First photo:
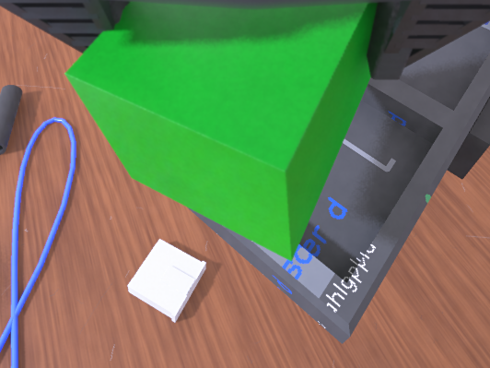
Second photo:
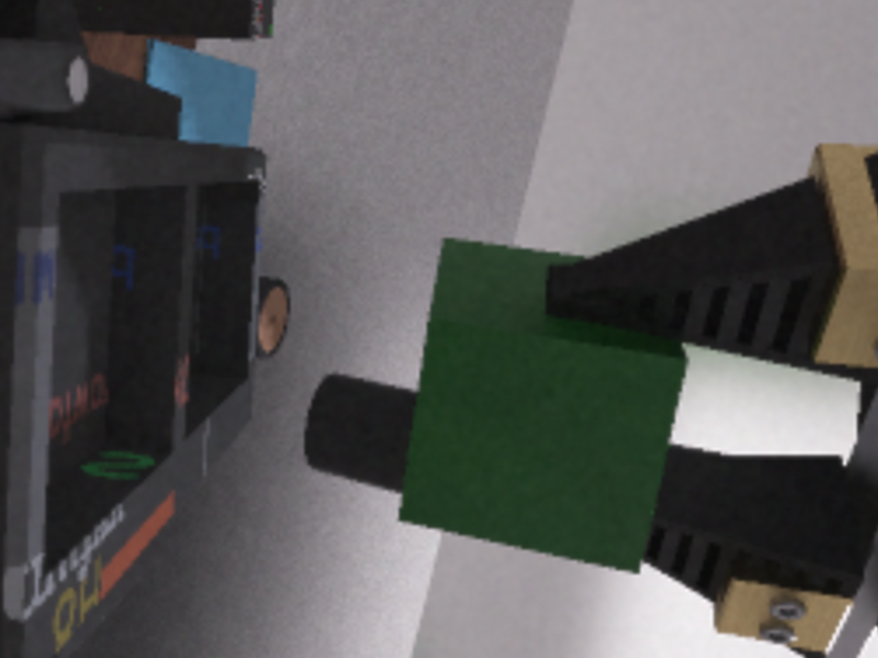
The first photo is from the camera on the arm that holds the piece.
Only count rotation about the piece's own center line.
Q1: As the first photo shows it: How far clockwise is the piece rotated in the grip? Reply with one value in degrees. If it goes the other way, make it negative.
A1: 27
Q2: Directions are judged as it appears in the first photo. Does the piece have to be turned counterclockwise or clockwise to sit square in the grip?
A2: counterclockwise
